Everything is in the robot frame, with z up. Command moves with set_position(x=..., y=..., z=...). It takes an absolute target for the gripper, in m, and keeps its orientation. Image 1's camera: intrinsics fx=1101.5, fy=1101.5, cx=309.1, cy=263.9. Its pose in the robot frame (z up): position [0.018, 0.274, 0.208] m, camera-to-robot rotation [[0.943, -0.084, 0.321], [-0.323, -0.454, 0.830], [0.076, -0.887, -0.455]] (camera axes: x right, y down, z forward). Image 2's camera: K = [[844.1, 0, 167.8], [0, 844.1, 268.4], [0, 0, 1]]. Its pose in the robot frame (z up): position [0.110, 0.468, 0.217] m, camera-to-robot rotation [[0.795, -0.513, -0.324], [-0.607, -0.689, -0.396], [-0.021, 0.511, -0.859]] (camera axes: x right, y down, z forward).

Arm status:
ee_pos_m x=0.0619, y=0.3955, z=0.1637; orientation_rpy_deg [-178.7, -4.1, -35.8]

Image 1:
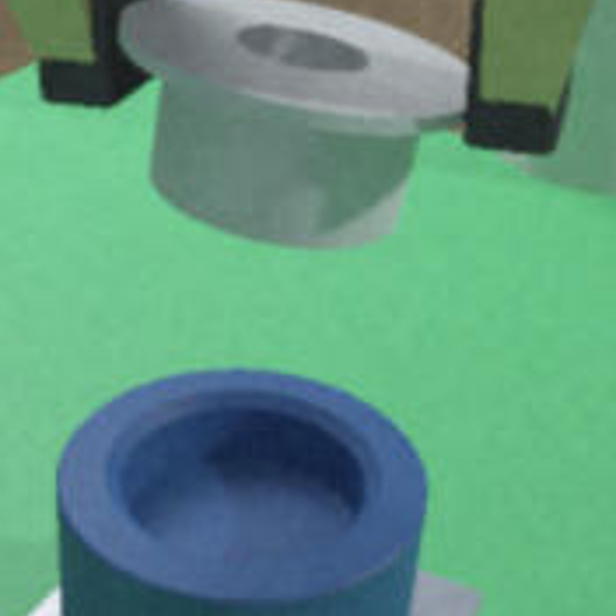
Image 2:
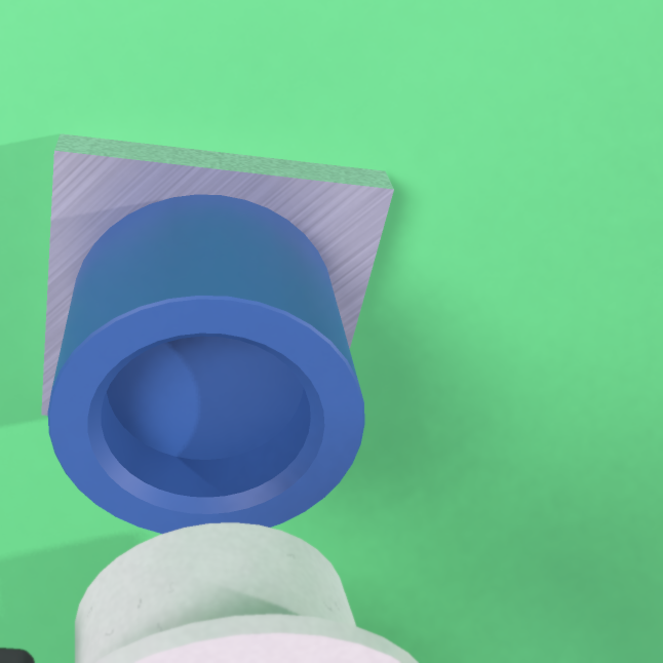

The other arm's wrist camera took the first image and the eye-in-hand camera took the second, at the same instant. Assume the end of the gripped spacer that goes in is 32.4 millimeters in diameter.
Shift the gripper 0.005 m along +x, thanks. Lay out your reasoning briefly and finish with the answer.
Now at x=0.0619, y=0.3955, z=0.1637
Move by x=0.0050, y=0.0000, z=0.0000
x: 0.0619 + 0.0050 = 0.0669
y: 0.3955 + 0.0000 = 0.3955
z: 0.1637 + 0.0000 = 0.1637
Answer: set_position(x=0.0669, y=0.3955, z=0.1637)
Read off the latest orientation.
[-178.7, -4.1, -35.8]
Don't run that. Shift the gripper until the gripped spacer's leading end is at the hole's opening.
set_position(x=0.0587, y=0.3911, z=0.1235)
